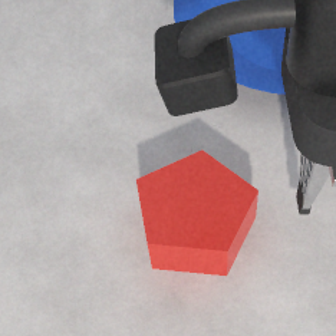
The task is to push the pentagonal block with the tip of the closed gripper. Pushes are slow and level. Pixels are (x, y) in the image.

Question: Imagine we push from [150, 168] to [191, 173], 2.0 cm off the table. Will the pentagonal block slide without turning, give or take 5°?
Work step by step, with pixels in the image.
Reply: In the image, it goes mostly right.
The center of mass is at [195, 215].
The push's line passes above the center of mass.
Pushing right, above the center of mass, turns it clockwise.
Answer: No.
